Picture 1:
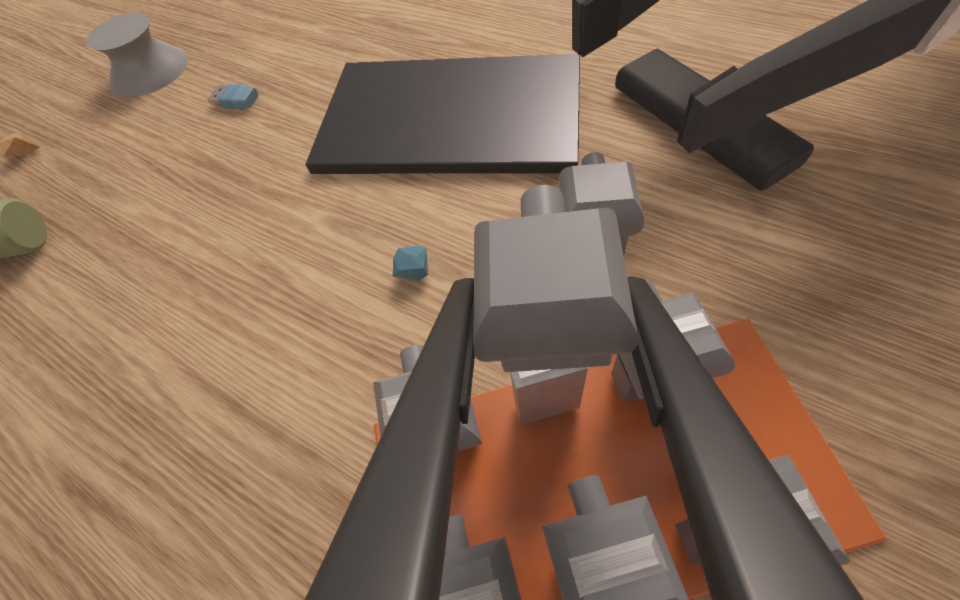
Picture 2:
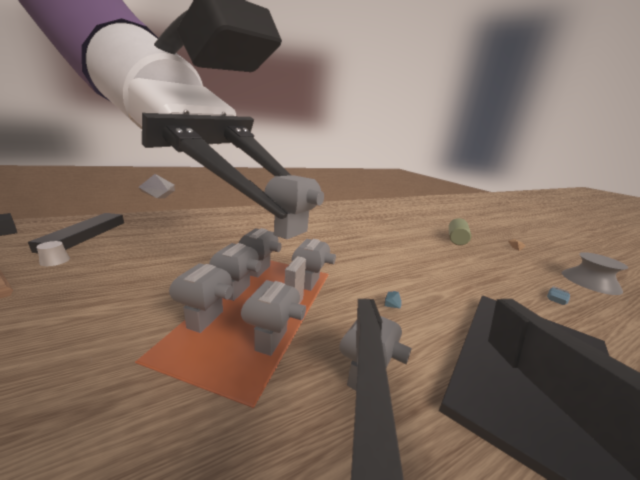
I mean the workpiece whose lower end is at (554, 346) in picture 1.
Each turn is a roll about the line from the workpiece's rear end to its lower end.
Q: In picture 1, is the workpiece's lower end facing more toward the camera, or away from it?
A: Away
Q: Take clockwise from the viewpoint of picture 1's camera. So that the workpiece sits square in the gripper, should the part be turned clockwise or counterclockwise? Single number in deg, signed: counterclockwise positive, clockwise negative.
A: -2
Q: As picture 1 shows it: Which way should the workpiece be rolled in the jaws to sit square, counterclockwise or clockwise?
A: Clockwise
